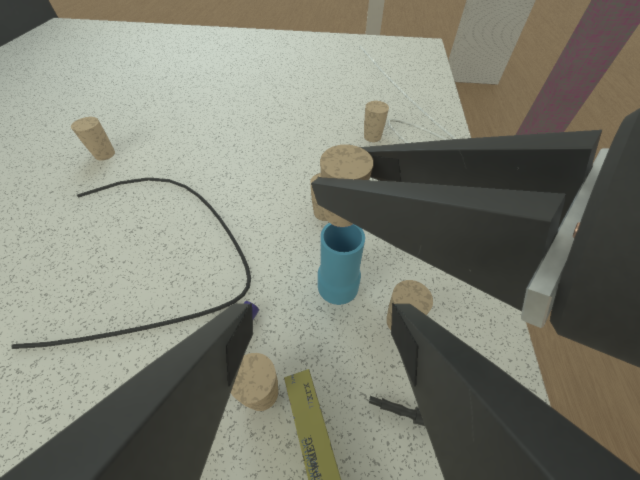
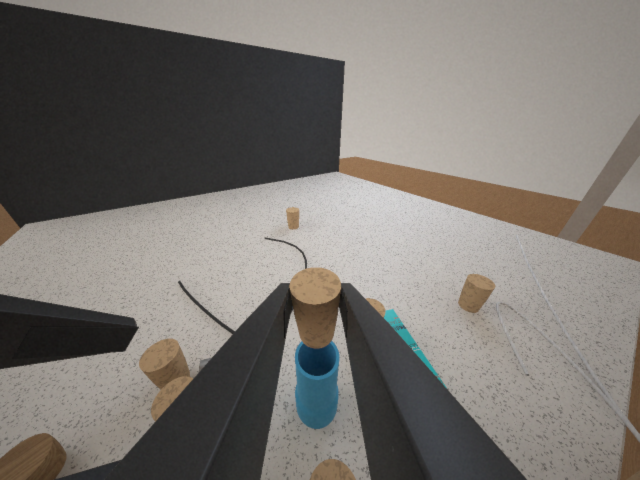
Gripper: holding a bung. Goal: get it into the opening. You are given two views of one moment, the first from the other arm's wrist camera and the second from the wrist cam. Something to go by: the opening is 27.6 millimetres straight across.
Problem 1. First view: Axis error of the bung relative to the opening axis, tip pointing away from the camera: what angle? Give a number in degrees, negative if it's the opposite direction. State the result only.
2
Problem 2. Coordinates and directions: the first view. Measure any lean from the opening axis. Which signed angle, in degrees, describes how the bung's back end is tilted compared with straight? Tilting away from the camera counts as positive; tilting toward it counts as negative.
-2°
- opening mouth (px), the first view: [342, 236]
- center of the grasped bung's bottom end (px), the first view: [341, 212]
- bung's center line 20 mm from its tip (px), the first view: [343, 191]
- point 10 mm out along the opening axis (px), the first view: [343, 227]
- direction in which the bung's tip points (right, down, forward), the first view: [-0.01, 0.60, 0.80]
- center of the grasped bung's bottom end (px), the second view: [316, 331]
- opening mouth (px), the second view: [317, 355]
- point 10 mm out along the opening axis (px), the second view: [317, 346]
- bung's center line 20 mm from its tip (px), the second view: [316, 311]
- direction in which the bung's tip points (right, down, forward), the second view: [0.02, 0.86, 0.52]
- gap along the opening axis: 24 mm
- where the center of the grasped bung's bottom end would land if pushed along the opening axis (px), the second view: [316, 352]
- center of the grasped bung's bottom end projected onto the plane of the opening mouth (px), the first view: [339, 235]
